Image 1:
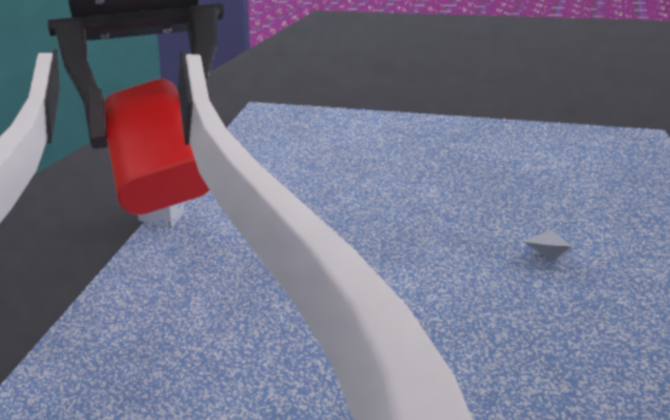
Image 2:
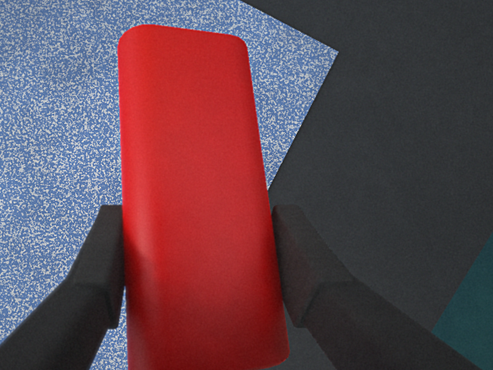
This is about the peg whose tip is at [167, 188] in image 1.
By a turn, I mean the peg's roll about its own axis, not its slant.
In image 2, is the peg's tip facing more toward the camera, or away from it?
away
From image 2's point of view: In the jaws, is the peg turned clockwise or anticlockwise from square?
clockwise
